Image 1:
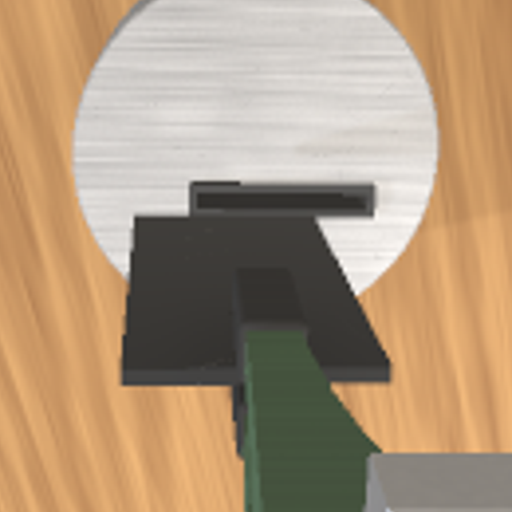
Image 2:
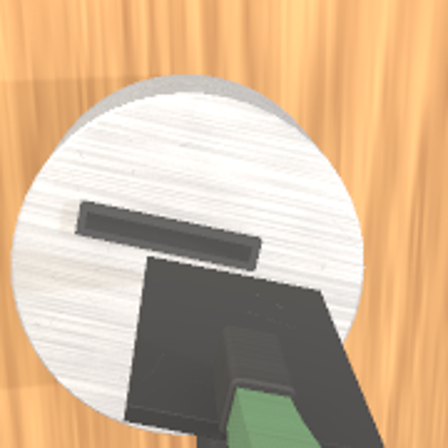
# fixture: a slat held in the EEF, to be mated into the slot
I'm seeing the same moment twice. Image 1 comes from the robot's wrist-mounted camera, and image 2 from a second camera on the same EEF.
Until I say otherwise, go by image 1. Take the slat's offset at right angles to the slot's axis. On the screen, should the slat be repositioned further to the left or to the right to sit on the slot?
It should be repositioned further to the right.
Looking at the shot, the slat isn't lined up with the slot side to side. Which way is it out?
Left
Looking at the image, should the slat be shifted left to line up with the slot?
No
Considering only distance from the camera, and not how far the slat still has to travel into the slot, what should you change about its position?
Move it farther from the camera
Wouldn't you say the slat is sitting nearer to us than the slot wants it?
Yes
